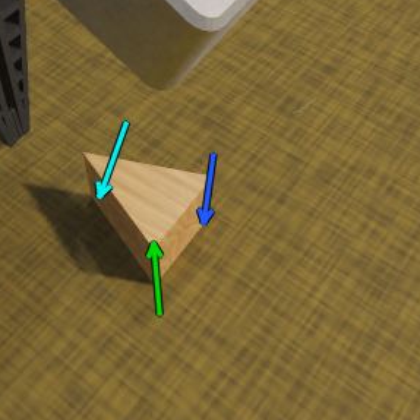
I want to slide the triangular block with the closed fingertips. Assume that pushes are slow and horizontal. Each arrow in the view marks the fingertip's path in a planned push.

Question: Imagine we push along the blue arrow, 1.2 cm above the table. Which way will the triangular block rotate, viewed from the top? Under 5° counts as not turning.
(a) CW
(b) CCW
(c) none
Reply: a
